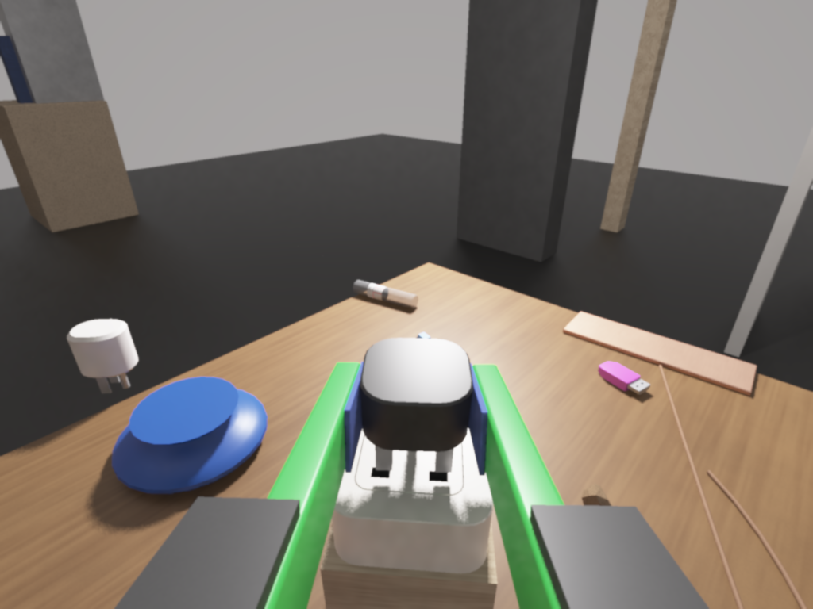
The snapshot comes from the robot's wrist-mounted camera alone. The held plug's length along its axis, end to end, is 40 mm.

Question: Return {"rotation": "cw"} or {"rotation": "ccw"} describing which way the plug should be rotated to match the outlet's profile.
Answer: {"rotation": "cw"}

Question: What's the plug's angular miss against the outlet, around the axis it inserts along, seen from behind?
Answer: 3 degrees counterclockwise

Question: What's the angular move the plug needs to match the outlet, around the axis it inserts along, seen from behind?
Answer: 3 degrees clockwise

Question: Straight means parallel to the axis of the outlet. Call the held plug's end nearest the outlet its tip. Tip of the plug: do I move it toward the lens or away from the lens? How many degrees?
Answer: Toward the lens, 3°

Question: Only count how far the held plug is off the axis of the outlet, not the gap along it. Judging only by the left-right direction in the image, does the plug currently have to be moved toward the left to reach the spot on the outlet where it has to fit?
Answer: Yes

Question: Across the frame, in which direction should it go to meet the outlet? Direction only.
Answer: left

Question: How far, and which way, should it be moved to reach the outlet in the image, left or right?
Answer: 1.1 mm left
